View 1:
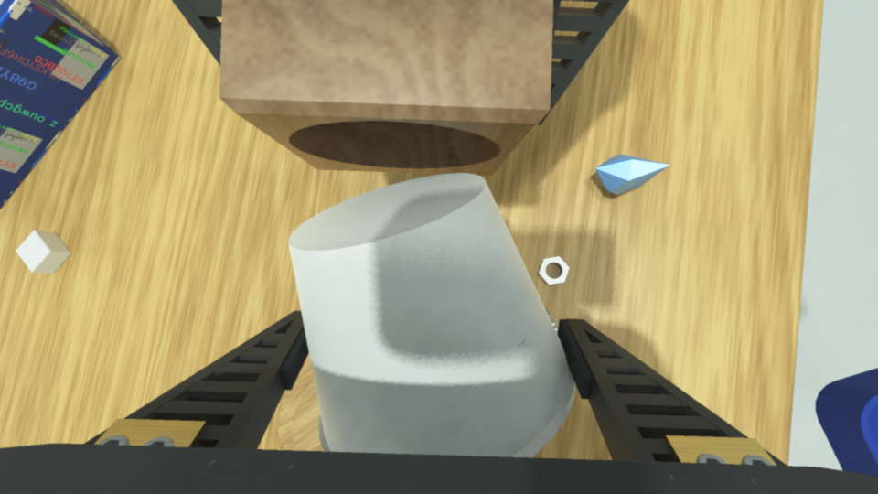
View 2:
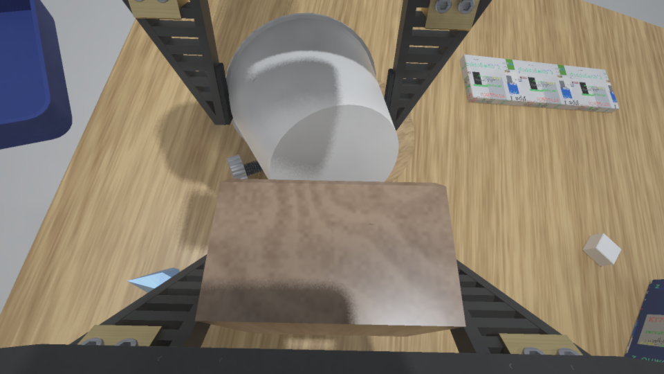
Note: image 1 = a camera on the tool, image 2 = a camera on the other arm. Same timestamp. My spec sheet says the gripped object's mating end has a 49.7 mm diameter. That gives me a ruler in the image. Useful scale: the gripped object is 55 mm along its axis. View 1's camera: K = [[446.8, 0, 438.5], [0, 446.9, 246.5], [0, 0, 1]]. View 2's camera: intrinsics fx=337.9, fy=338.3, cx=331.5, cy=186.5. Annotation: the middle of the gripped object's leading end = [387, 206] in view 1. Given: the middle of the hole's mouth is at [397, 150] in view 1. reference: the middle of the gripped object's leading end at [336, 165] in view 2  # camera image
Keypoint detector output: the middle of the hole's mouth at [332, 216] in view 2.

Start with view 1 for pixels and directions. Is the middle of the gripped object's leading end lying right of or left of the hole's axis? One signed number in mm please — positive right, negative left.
-2
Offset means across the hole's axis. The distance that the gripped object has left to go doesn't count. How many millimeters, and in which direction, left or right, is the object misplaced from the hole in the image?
2 mm, left
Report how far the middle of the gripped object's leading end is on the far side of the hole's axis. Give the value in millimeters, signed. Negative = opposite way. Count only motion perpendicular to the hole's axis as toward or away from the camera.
-10
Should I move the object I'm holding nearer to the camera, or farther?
I should move it farther.
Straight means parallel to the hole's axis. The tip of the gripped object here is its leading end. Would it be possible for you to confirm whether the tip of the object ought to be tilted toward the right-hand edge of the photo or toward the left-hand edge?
It ought to be tilted toward the right-hand edge.
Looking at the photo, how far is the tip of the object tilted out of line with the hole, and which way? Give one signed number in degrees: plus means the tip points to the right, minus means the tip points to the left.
-19°
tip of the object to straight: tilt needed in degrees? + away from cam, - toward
+20°
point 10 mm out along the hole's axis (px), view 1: [396, 187]
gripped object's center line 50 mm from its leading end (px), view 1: [440, 369]
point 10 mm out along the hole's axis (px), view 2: [333, 192]
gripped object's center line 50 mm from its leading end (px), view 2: [306, 100]
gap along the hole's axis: 16 mm
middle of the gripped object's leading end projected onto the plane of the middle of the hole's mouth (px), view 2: [336, 205]
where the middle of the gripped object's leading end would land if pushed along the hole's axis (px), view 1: [389, 140]
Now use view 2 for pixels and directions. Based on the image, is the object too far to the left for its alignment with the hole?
No
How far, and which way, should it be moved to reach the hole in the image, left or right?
1 mm left
